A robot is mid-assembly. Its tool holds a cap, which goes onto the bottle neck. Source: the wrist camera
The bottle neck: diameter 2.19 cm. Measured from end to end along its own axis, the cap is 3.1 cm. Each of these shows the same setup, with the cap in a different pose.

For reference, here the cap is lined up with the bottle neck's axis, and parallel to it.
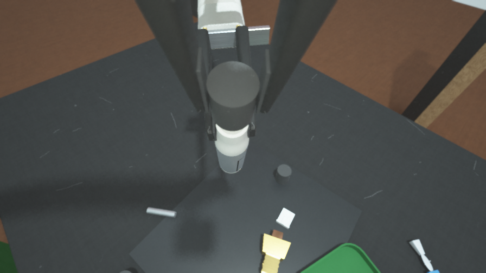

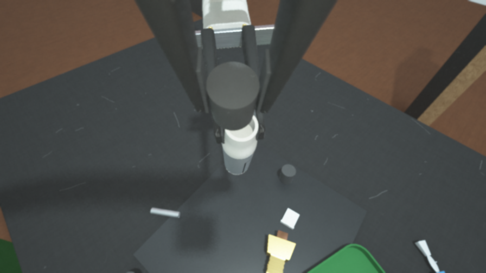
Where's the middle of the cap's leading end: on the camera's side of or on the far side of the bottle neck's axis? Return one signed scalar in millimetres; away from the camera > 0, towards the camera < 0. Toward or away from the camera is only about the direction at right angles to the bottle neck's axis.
3.6
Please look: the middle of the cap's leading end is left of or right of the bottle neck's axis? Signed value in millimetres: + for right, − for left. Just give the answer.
-5.8
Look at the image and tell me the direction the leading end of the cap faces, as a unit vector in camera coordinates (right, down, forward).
[-0.04, 0.29, 0.96]

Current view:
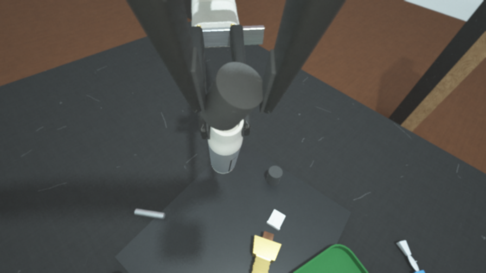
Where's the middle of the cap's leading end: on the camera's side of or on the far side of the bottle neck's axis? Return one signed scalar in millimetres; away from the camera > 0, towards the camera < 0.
-0.4
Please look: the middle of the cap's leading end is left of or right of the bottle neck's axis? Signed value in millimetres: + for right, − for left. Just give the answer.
-3.7
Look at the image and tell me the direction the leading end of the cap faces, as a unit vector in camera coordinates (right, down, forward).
[-0.39, 0.30, 0.87]

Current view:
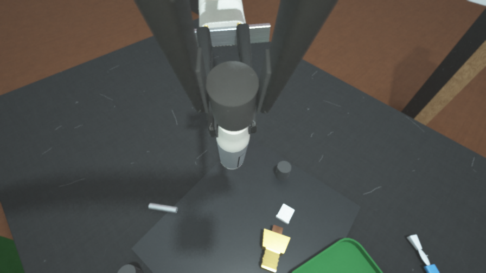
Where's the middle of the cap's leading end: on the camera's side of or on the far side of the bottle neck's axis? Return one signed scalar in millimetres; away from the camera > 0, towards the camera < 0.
-3.5
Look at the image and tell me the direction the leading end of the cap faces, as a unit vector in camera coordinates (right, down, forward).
[-0.01, 0.34, 0.94]

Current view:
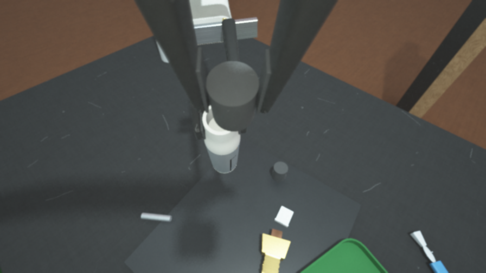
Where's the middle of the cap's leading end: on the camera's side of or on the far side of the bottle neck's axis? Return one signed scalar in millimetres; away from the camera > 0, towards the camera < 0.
0.8
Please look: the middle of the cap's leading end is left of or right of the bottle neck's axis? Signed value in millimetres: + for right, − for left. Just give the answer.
8.2
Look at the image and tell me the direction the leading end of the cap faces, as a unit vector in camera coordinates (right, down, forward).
[-0.02, 0.34, 0.94]

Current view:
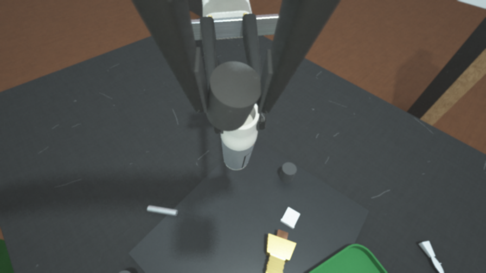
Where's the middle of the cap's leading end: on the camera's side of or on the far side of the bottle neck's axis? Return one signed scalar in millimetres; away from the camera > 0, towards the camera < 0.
-1.0
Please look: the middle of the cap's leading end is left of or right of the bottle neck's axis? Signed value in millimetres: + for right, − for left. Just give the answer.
-8.5
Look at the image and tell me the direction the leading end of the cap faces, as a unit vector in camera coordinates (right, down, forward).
[-0.20, 0.32, 0.92]

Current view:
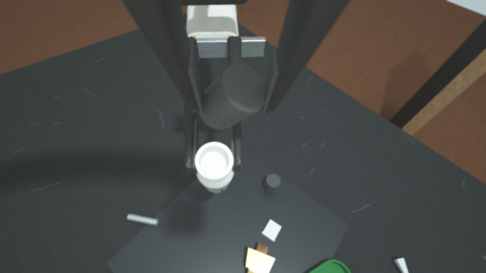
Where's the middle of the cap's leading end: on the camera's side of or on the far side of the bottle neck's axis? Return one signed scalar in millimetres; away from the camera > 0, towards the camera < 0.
29.0
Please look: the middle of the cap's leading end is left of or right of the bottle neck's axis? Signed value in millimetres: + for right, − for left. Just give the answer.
3.3
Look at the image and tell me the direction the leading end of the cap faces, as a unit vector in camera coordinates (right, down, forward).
[-0.52, 0.23, 0.82]

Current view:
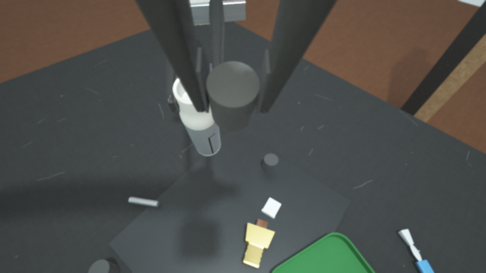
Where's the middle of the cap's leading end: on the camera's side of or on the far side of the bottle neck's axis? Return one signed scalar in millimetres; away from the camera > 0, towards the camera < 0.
-20.4
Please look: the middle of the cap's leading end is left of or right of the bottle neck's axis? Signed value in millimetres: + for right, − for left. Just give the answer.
22.4
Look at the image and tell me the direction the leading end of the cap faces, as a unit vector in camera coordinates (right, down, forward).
[-0.05, 0.32, 0.94]
